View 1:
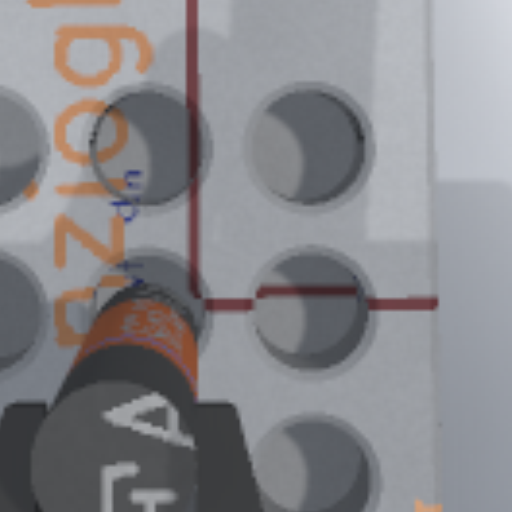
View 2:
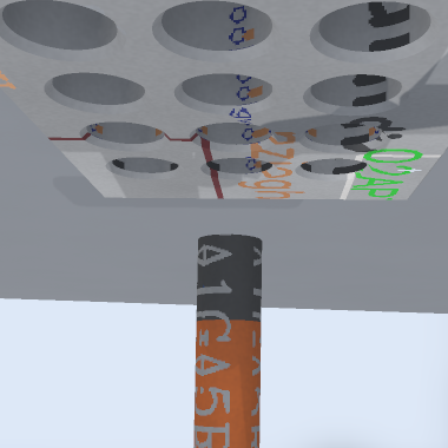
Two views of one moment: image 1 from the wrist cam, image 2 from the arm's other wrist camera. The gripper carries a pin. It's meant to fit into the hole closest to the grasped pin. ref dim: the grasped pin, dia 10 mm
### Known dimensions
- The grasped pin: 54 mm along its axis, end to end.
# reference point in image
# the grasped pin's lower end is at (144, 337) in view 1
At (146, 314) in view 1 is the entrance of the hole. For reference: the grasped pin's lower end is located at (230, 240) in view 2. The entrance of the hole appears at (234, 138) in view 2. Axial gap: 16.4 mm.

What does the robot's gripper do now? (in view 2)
It's lined up and straight, so slide it straight in.
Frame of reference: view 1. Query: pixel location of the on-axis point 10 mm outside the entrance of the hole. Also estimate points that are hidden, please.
(143, 327)
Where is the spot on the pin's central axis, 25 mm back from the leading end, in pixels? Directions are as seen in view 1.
(133, 383)
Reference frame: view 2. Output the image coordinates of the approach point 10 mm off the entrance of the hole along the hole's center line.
(233, 200)
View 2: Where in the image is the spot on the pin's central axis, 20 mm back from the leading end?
(227, 368)
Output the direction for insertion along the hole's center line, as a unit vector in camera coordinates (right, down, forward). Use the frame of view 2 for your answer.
[0.01, -1.00, 0.10]
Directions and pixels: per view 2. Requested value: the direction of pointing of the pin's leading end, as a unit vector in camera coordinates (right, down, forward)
[0.01, -0.99, 0.10]
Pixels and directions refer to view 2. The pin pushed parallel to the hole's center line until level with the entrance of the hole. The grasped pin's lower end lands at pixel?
(231, 138)
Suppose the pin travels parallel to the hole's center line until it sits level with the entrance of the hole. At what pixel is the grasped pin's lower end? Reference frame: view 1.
(150, 315)
